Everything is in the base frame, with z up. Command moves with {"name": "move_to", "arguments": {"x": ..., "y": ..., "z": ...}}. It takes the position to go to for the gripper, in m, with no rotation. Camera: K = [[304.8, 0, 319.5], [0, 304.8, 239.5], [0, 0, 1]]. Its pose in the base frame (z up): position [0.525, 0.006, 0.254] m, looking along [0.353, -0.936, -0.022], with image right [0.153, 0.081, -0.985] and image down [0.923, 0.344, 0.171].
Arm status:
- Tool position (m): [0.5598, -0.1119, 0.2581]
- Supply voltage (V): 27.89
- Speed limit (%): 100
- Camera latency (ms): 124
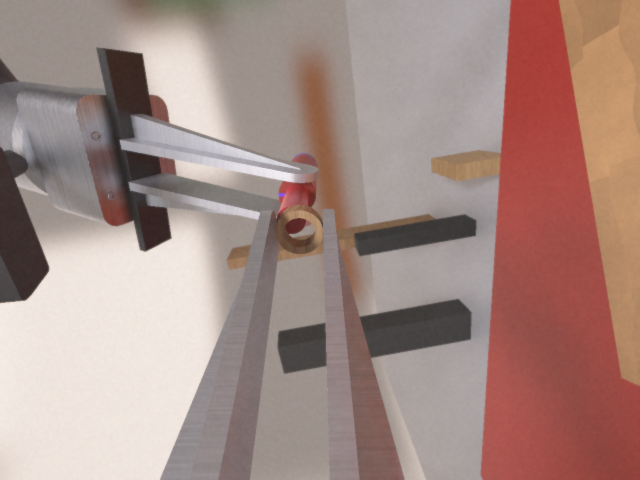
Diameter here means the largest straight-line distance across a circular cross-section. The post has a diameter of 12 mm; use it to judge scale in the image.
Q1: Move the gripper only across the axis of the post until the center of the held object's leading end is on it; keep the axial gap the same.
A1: {"name": "move_to", "arguments": {"x": 0.5570, "y": -0.1120, "z": 0.2614}}
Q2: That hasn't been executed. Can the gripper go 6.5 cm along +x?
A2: {"name": "move_to", "arguments": {"x": 0.6248, "y": -0.1119, "z": 0.2581}}
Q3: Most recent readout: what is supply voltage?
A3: 27.89 V
